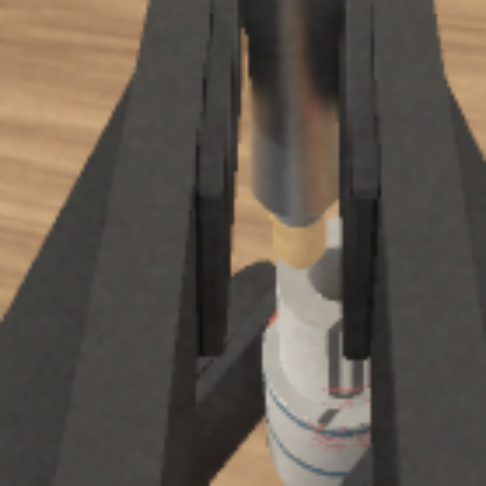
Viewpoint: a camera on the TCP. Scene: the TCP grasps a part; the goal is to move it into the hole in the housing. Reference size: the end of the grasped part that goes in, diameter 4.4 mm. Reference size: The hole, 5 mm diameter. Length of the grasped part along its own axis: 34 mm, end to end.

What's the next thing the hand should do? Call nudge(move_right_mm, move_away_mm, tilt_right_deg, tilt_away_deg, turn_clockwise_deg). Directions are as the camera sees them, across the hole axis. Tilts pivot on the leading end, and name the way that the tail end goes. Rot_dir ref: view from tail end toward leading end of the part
nudge(3.2, -0.2, 0, 0, 0)
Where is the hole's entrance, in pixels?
[339, 272]
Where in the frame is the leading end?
[300, 253]
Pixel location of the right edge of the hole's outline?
[370, 272]
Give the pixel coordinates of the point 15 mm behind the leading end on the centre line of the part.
[296, 131]
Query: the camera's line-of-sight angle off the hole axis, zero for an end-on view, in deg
33.9
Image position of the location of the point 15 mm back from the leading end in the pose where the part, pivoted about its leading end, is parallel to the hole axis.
[296, 131]
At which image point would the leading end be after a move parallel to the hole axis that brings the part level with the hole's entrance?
[300, 271]
